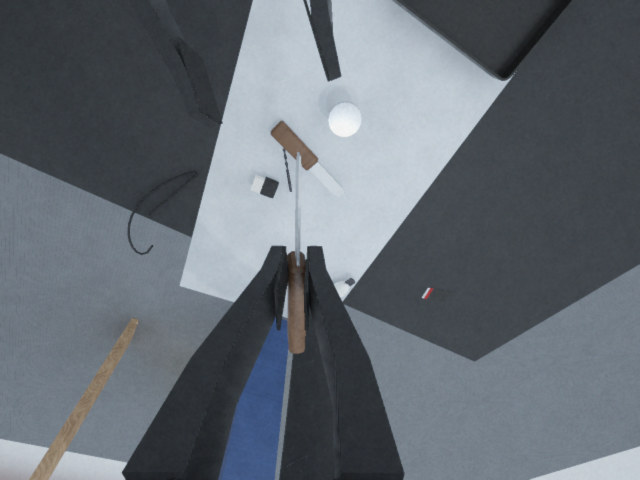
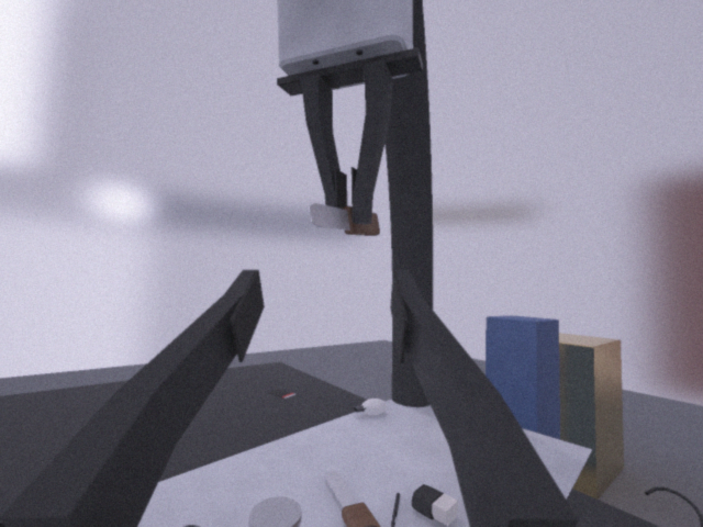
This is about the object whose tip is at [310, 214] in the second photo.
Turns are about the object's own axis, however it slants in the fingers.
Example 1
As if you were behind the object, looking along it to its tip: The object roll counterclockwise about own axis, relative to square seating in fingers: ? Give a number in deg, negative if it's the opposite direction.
-9

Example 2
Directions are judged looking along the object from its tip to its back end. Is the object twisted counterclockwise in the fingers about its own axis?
yes

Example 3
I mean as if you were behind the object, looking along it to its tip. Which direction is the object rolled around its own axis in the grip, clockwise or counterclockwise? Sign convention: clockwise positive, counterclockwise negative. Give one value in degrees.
9

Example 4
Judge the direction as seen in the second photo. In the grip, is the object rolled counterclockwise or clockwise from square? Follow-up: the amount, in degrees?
9 deg counterclockwise
